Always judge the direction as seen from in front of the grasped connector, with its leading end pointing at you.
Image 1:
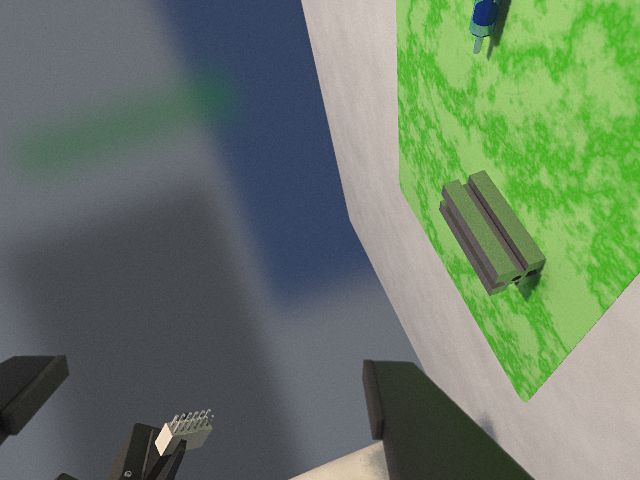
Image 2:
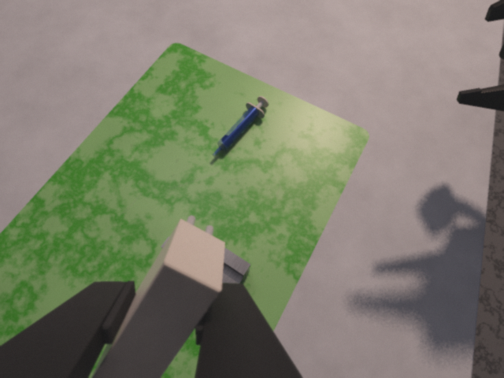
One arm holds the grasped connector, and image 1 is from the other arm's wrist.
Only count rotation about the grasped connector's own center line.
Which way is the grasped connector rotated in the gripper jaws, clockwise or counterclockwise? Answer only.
counterclockwise
